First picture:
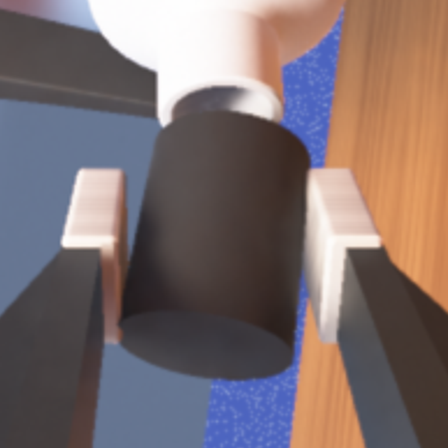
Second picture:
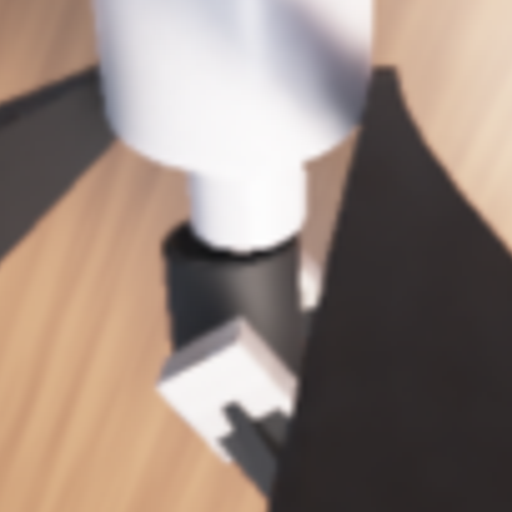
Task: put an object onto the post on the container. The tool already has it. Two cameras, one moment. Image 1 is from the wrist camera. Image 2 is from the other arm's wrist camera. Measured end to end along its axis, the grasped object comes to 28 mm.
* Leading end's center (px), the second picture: (230, 235)
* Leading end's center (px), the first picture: (231, 156)
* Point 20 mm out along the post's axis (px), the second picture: (254, 320)
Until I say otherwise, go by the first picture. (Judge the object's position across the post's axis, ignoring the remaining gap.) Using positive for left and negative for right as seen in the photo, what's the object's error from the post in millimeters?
-1.2 mm
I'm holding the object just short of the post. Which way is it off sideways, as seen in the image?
Right.
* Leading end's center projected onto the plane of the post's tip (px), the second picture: (228, 211)
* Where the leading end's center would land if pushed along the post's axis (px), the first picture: (230, 128)
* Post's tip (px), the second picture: (248, 216)
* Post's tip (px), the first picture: (221, 115)
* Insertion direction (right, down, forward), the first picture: [0.00, -0.86, 0.50]
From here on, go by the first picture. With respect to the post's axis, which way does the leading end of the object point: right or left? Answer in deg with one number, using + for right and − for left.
9
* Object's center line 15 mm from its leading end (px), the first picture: (217, 252)
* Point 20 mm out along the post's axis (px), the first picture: (226, 248)
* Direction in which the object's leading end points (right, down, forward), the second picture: [-0.02, -0.96, -0.27]
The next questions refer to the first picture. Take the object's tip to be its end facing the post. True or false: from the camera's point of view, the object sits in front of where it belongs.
False
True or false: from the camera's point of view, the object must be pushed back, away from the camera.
False
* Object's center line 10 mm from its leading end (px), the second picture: (234, 293)
